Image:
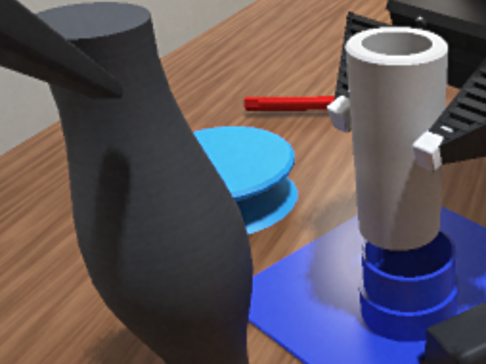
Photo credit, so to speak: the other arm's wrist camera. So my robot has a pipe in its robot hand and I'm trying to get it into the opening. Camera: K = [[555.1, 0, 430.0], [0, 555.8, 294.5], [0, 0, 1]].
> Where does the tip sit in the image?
(399, 225)
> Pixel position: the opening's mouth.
(408, 248)
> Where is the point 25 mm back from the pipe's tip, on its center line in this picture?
(398, 170)
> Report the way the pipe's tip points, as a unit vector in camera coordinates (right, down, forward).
[-0.03, 0.74, 0.68]
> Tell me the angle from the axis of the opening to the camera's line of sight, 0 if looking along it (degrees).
52.1
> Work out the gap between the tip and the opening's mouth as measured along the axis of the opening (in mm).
10
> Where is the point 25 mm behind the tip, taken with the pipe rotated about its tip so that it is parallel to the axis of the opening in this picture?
(398, 170)
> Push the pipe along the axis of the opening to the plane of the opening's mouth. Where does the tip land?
(399, 244)
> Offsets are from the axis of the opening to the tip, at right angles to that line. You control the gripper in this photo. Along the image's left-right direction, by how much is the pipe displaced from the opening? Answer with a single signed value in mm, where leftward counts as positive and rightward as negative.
+4 mm
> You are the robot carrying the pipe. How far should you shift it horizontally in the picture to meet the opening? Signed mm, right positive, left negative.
+4 mm
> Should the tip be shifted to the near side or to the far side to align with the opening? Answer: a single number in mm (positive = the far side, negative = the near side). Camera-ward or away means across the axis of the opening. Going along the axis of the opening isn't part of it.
-3
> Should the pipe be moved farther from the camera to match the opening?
No
